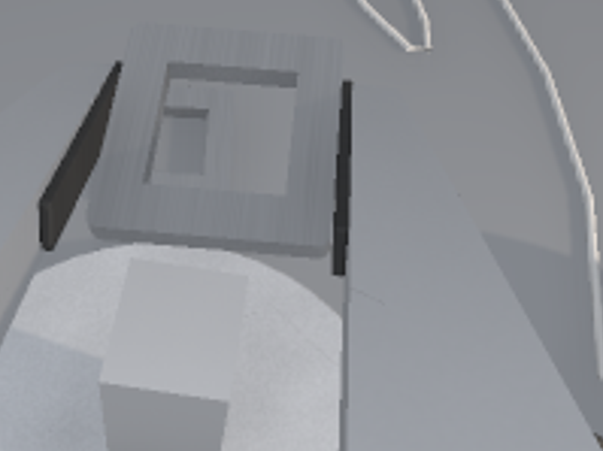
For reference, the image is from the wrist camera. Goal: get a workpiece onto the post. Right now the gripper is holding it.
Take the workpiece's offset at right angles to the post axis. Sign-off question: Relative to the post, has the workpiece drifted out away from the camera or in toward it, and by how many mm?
Out away from the camera, 16 mm

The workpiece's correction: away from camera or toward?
Toward the camera.

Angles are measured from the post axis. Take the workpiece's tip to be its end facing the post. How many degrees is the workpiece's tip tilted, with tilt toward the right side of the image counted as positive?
5°

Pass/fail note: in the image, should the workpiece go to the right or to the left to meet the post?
To the left

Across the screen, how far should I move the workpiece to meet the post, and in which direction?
4 mm to the left

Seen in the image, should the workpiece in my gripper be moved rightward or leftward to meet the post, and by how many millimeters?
Leftward, 4 mm

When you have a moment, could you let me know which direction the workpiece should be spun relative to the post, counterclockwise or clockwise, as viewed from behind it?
Clockwise

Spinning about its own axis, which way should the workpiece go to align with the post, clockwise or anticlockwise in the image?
It should go clockwise.

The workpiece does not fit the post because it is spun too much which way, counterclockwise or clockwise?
counterclockwise

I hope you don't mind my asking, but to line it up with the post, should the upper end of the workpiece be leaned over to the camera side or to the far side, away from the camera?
Far side

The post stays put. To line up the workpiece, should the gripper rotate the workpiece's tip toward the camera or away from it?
Rotate the tip 5° toward the camera.

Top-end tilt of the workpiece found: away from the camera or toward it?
The top end is tilted 5° toward the camera.
